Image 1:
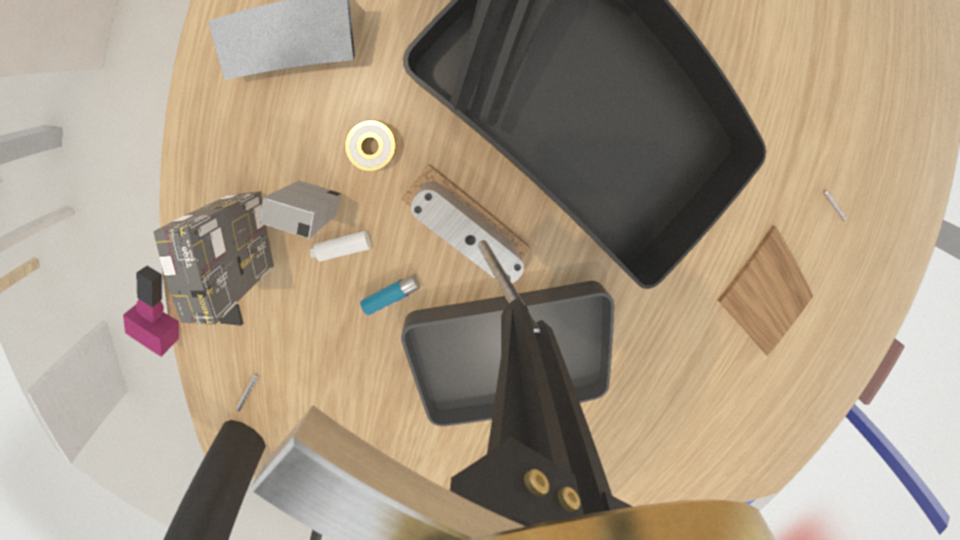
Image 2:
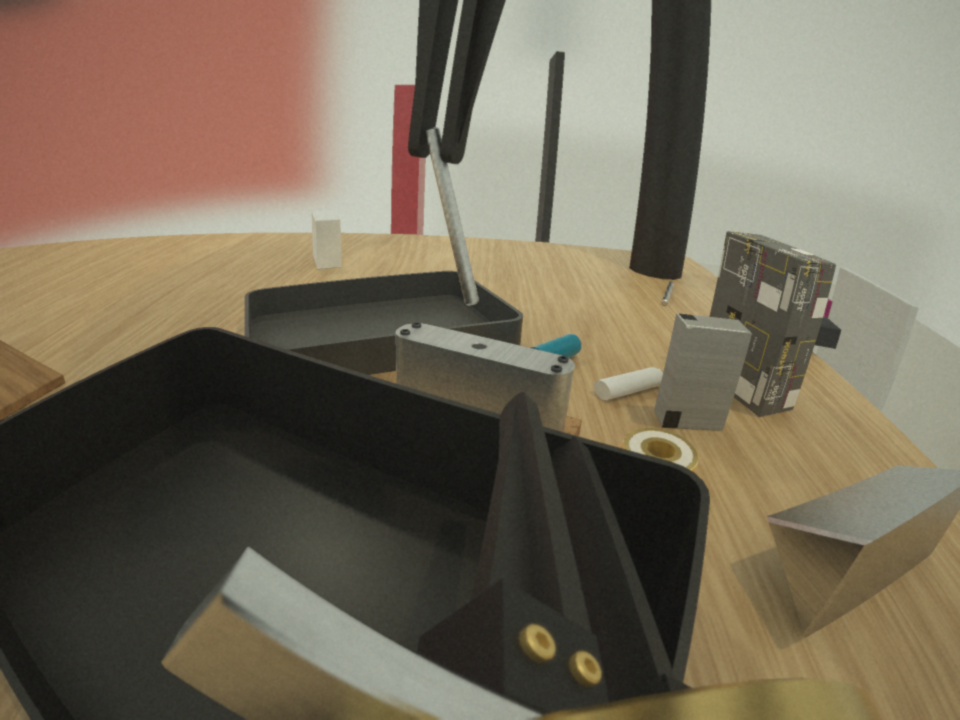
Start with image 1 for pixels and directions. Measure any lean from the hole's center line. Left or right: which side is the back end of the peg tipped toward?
Right

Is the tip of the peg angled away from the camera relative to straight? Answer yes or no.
no

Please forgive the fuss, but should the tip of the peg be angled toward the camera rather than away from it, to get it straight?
No

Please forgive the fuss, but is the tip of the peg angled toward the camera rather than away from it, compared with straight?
Yes

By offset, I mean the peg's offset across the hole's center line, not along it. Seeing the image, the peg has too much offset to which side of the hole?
The right

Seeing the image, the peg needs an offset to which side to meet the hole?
The left

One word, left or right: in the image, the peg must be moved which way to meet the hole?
left

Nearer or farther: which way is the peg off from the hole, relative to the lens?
Nearer

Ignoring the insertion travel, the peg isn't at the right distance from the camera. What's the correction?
Move it farther from the camera.

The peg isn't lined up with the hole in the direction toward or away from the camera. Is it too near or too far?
Too near
